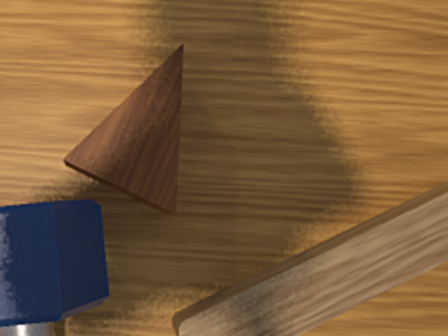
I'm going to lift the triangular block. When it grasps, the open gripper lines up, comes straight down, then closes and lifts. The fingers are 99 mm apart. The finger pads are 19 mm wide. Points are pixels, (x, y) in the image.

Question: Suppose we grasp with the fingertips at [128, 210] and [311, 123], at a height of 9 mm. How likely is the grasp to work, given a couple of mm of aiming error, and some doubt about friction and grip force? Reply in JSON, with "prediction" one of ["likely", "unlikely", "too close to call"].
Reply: {"prediction": "too close to call"}
